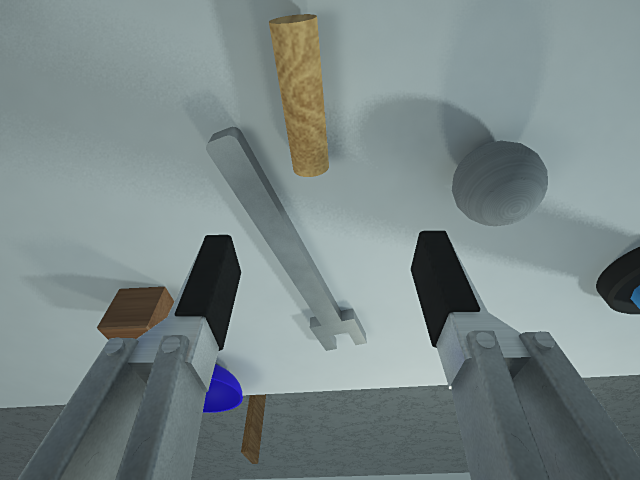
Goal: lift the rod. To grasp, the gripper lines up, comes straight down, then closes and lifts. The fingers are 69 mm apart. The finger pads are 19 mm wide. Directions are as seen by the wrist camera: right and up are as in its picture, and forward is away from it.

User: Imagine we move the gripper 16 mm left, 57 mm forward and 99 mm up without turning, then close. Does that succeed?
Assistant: Yes

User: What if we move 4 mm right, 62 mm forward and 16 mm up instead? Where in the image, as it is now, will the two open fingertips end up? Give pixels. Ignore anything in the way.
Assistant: (270, 222) and (389, 220)

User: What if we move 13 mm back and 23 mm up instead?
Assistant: (227, 190) and (425, 186)

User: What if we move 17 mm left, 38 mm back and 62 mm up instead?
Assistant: (138, 34) and (392, 26)

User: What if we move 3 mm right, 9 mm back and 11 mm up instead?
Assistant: (238, 224) and (430, 220)

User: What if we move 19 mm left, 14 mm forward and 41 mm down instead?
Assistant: (201, 346) and (360, 344)

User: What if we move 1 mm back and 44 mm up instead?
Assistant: (236, 141) and (415, 137)

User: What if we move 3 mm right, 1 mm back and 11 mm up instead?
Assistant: (244, 226) and (422, 223)

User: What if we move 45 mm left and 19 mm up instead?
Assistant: (121, 207) and (297, 203)
